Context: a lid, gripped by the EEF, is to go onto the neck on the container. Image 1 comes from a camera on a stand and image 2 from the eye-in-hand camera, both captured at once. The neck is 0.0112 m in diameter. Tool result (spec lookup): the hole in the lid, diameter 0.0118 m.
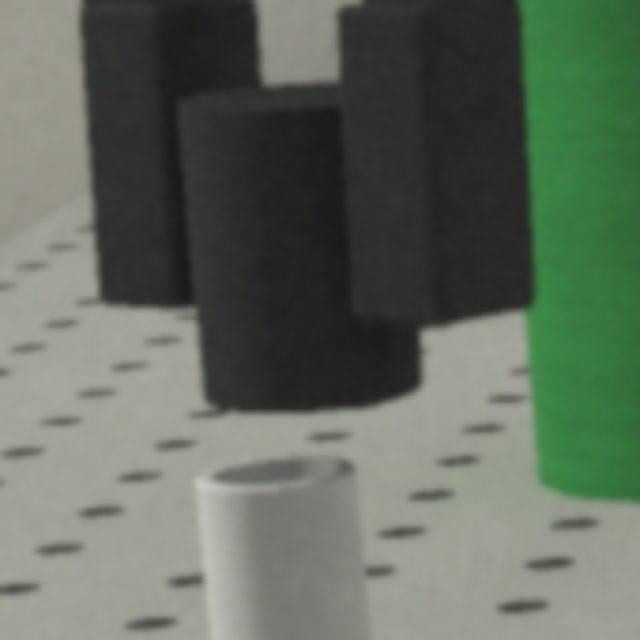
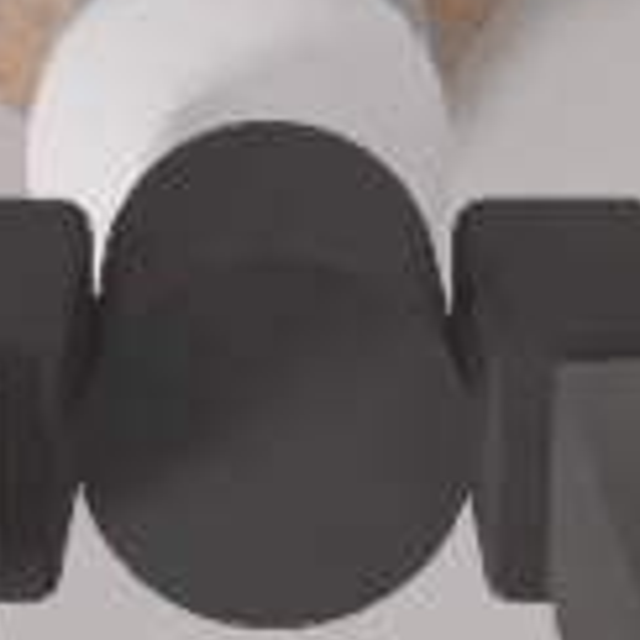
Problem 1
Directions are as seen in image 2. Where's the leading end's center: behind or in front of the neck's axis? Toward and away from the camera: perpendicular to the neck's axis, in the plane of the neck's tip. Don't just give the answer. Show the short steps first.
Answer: Image 2: leading end at x=268, y=280, neck at x=235, y=304
Image 1: leading end at x=314, y=394, neck at x=275, y=471
Let g be the gap along the axis, d the offset away from image 2's camera, and s the offset to the right in image 2
s ≈ 1.5 mm
In image 2 it looks -1.2 mm out along the axis: 0.33 g + 0.94 d - 0.02 s = -1.2
In image 1 it looks 5.1 mm out along the axis: 0.98 g - 0.14 d - 0.13 s = 5.1
Solving: g = 5.0 mm, d = -3.0 mm
Final answer: in front
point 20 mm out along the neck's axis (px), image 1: x=248, y=187
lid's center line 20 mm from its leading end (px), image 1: x=291, y=108
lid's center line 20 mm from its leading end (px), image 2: x=275, y=441
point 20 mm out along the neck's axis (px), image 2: x=230, y=464
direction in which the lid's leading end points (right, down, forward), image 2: [-0.01, -0.18, 0.98]
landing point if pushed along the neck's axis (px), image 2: x=268, y=246
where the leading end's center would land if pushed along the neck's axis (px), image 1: x=320, y=464
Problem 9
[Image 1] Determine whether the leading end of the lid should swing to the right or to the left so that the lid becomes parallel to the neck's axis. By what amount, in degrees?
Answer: right, 1°
